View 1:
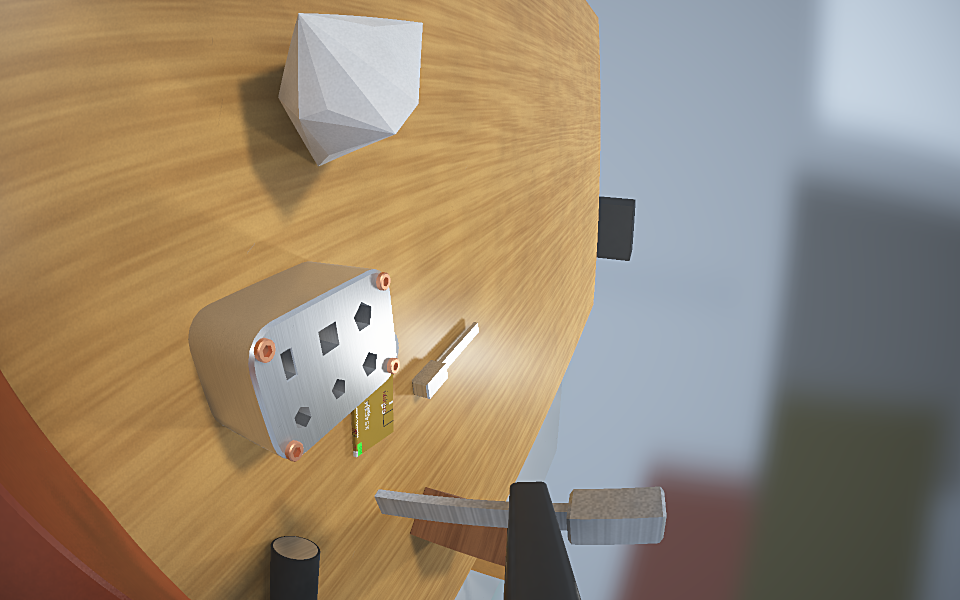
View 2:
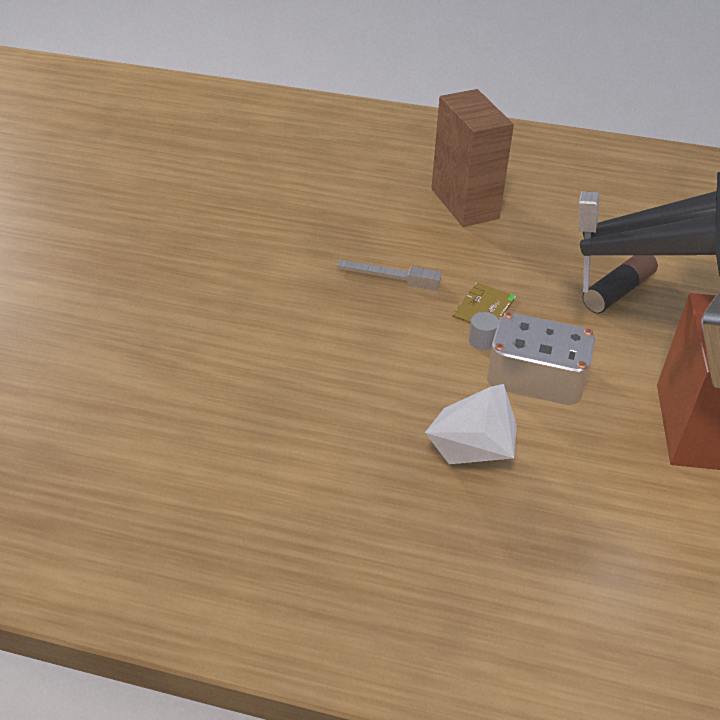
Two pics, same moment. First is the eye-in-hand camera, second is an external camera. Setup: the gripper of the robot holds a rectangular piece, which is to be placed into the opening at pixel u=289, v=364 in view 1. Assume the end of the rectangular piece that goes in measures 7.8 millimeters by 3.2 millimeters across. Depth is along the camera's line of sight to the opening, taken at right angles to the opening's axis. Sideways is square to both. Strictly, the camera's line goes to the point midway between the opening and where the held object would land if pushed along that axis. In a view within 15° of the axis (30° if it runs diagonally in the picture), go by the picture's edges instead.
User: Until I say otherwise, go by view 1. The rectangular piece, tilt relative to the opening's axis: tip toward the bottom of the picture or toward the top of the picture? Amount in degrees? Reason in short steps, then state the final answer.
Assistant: Tip at [379, 501]
50 mm back along its center line: [545, 516]
If it were straight, that would be at [538, 554]
The difference has a component of 38.3 px toward the top of the picture
At about 3.6 px/mm, that's 38.3 / 3.6 = 10.6 mm
Its back end leans asin(10.6 / 50) = 12° that way, so its tip points toward the bottom of the picture
Answer: down, 12 degrees

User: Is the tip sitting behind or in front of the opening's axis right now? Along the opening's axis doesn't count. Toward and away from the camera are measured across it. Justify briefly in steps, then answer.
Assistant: View 1: tip at [379, 501], opening at [289, 364]
View 2: tip at [586, 288], opening at [572, 354]
Let g be the gap along the axis, d the offset away from view 1's camera, and s the offset downward in view 1
s ≈ 28.0 mm
In view 1 it looks 36.6 mm out along the axis: 0.71 g + 0.69 d - 0.11 s = 36.6
In view 2 it looks -1.6 mm across the axis (right is positive): -0.67 d + 0.74 s = -1.6
Solving: g = 23.5 mm, d = 33.3 mm
Answer: behind

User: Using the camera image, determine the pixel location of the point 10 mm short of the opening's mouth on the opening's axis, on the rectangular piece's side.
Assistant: [314, 373]

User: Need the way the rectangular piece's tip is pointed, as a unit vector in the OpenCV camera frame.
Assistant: [-0.96, 0.07, 0.29]

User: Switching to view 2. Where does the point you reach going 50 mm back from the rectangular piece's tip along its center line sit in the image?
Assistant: [587, 234]

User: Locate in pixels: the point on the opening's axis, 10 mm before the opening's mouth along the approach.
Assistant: [574, 344]

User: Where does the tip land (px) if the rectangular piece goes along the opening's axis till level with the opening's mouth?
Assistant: [579, 314]

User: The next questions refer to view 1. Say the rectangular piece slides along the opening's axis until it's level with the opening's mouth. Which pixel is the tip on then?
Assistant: [322, 476]
